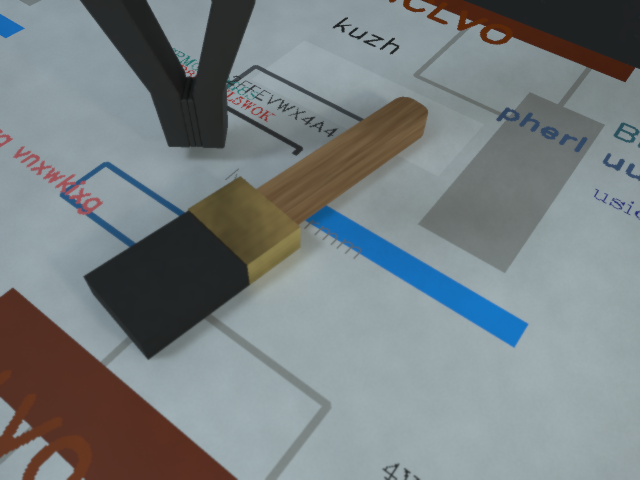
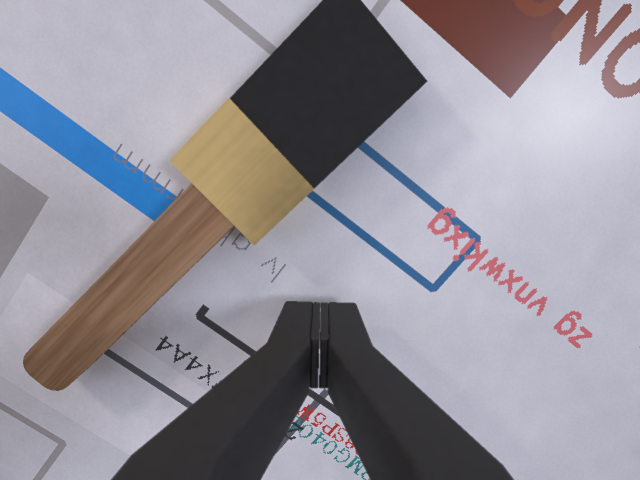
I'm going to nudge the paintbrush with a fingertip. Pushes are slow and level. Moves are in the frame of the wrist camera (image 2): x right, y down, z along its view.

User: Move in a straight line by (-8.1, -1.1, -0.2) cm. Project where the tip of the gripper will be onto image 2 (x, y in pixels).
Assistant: (82, 291)

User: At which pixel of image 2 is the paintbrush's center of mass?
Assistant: (221, 198)

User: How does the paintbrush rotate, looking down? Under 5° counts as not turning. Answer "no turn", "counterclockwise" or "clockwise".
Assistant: clockwise

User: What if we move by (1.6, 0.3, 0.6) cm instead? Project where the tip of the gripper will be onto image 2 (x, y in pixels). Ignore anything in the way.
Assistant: (364, 327)

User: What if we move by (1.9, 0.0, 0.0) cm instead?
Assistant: (375, 323)

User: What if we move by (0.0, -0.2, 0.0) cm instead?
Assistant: (320, 316)
